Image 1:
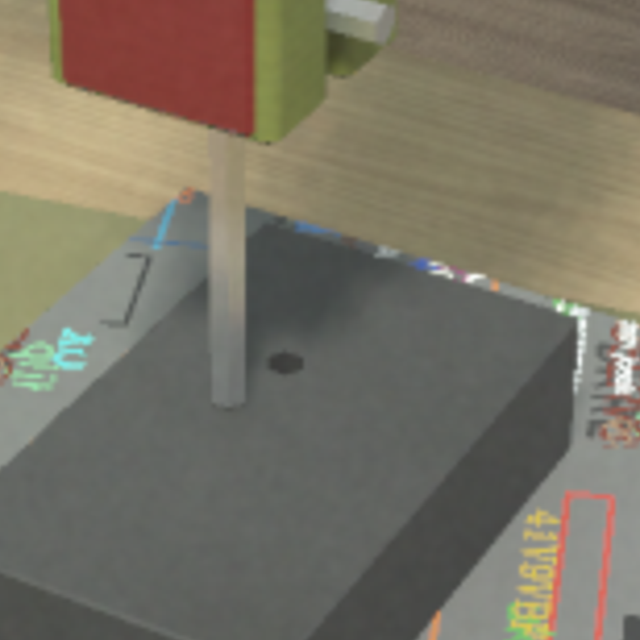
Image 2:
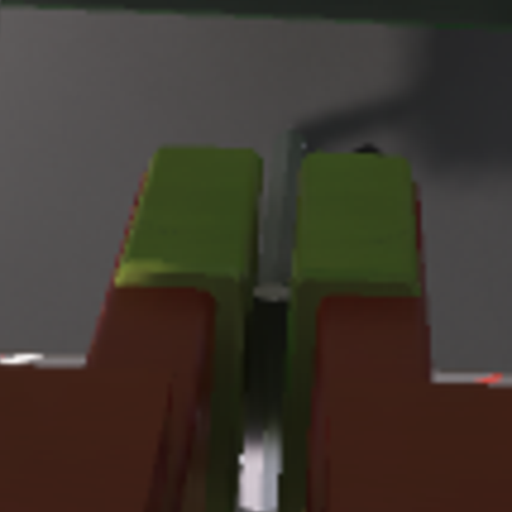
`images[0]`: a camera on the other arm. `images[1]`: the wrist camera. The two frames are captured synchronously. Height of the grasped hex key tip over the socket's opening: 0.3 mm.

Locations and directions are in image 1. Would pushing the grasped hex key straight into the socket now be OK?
Not yet. Move the grasped hex key 5 mm right and 6 mm away from the camera. Then slide it straight in.
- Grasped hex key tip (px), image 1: [228, 398]
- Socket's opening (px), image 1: [285, 363]
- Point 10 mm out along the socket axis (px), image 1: [286, 269]
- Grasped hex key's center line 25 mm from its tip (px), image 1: [226, 153]
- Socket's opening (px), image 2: [367, 162]
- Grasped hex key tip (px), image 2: [289, 145]
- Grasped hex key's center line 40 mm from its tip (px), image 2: [272, 310]
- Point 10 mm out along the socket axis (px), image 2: [367, 198]
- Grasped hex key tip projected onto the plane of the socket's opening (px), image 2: [289, 143]
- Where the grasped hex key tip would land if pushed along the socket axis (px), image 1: [228, 401]
